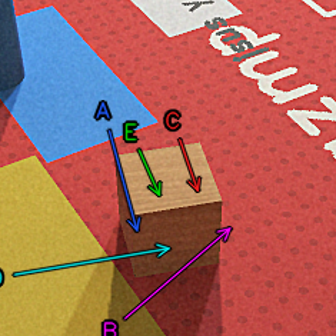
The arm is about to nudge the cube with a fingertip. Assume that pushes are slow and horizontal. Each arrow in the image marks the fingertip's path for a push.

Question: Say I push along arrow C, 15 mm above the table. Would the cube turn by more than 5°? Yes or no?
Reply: Yes

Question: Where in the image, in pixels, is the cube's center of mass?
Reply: (167, 209)
